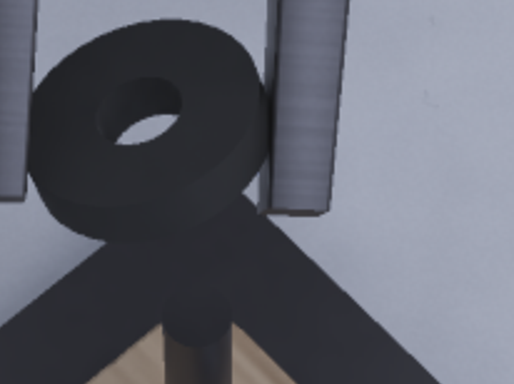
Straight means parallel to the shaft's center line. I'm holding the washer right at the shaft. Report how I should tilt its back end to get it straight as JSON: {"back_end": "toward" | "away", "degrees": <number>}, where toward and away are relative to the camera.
{"back_end": "toward", "degrees": 14}
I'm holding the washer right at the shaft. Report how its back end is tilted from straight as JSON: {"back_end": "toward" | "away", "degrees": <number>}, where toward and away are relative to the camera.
{"back_end": "away", "degrees": 14}
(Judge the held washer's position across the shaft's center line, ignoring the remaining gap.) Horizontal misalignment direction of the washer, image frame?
left
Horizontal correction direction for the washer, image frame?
right
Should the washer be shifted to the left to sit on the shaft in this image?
No
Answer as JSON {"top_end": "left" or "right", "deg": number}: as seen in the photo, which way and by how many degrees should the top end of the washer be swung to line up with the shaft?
{"top_end": "right", "deg": 14}
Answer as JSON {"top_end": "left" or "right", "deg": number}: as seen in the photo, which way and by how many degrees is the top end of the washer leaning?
{"top_end": "left", "deg": 14}
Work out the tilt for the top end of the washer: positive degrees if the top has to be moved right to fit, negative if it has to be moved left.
+14°
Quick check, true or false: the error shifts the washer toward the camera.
False
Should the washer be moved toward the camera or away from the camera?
toward the camera
